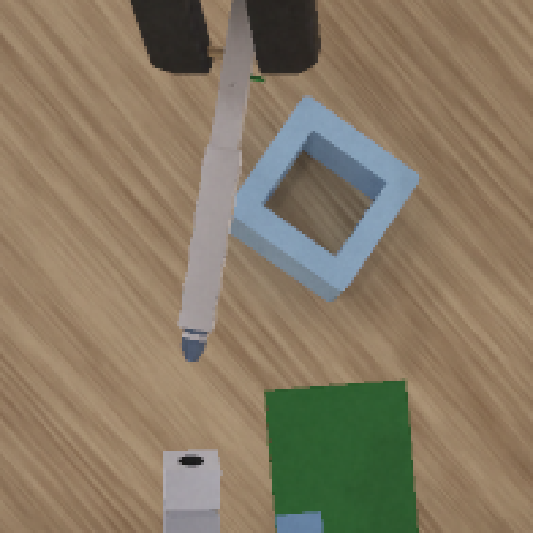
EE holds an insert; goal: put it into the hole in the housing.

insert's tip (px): [191, 360]
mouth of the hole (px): [191, 460]
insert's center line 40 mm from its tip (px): [240, 53]
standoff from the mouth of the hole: 14.8 mm
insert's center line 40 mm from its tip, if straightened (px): [192, 47]
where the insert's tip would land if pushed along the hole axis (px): [190, 456]
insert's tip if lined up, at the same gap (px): [191, 363]
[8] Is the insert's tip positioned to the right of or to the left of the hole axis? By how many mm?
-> left, 0.1 mm
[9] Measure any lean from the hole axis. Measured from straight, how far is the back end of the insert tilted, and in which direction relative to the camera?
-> 4°, away from the camera
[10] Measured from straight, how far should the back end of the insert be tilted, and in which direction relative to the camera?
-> 4°, toward the camera
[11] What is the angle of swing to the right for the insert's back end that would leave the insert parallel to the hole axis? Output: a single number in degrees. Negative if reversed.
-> -9
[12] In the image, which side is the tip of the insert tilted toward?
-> Left
